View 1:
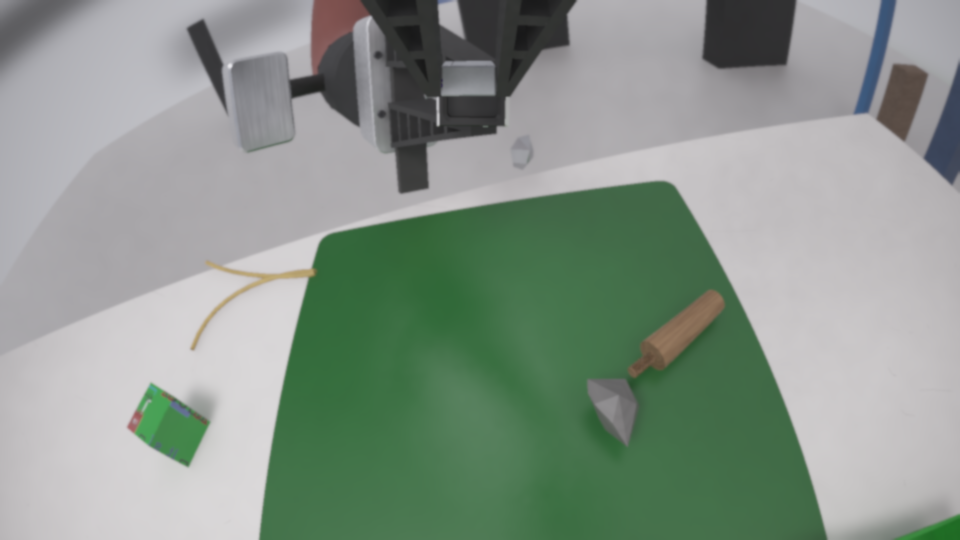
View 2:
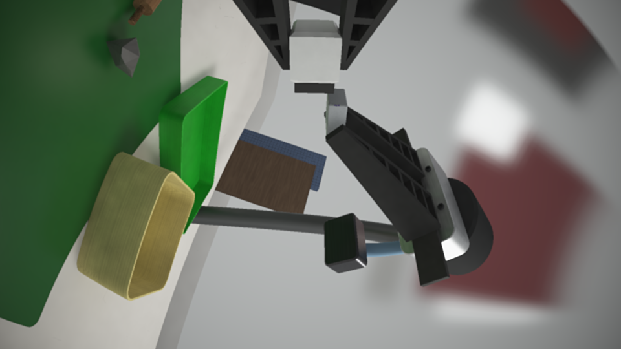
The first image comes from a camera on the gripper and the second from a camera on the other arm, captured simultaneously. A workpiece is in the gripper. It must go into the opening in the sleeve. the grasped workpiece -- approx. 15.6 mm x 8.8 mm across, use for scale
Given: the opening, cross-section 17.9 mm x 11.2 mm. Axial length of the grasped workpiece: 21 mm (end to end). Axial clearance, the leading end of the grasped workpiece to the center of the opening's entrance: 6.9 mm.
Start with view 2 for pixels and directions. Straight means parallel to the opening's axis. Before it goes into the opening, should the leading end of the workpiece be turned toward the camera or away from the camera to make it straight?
away
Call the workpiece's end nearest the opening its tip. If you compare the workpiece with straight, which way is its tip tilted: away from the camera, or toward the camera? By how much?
Toward the camera, 4 degrees
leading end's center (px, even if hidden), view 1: [468, 74]
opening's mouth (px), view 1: [471, 103]
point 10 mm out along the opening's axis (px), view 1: [469, 108]
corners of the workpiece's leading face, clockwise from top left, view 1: [446, 63], [490, 62], [490, 85], [446, 85]
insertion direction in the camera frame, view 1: [0.05, -0.54, 0.84]
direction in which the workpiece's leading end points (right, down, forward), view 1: [-0.03, -0.53, 0.85]
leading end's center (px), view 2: [337, 96]
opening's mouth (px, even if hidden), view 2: [314, 82]
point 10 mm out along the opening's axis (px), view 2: [313, 100]
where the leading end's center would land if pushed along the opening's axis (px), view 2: [338, 83]
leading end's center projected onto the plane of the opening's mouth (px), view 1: [470, 72]
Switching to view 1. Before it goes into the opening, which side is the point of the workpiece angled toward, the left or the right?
It's angled toward the left.
